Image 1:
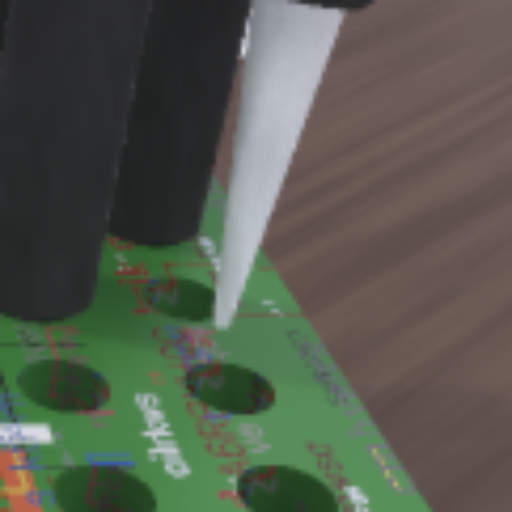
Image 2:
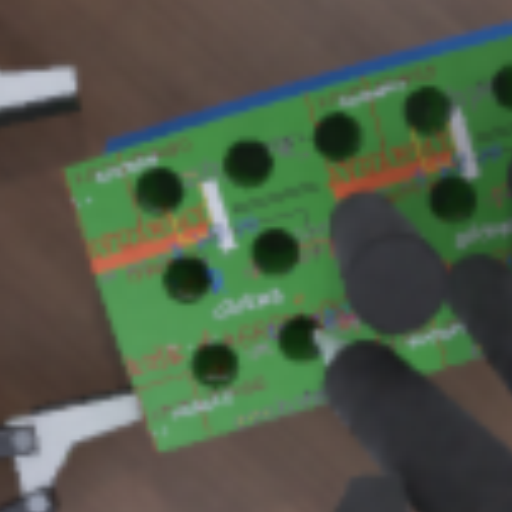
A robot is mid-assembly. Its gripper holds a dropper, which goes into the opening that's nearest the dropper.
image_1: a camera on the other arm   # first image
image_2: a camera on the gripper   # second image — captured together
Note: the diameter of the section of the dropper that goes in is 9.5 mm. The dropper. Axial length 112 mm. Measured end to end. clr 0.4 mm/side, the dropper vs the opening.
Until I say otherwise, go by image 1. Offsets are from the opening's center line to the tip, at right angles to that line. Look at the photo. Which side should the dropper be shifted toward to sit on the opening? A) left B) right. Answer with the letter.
B

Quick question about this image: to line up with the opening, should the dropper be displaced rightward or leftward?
It should be displaced rightward.

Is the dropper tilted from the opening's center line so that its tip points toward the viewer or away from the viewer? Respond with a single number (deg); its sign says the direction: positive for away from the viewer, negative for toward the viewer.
-11

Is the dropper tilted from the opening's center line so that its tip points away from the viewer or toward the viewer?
Toward

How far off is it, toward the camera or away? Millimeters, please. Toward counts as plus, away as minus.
-3.1 mm
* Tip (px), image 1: [220, 325]
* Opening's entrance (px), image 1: [229, 387]
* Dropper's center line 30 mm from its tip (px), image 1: [285, 57]
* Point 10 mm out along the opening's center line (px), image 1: [249, 310]
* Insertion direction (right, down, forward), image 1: [-0.12, 0.84, 0.52]
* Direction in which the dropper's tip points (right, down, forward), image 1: [-0.16, 0.92, 0.36]
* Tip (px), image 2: [319, 334]
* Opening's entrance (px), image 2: [302, 339]
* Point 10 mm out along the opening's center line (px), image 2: [302, 349]
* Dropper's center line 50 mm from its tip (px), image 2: [384, 400]
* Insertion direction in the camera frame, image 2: [-0.06, -0.23, 0.97]
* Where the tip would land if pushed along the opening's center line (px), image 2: [318, 328]
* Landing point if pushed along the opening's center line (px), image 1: [210, 367]

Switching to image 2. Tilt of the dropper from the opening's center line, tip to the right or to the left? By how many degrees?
Left, 11 degrees

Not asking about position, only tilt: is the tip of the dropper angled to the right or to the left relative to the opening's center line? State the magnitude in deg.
Left, 11 degrees
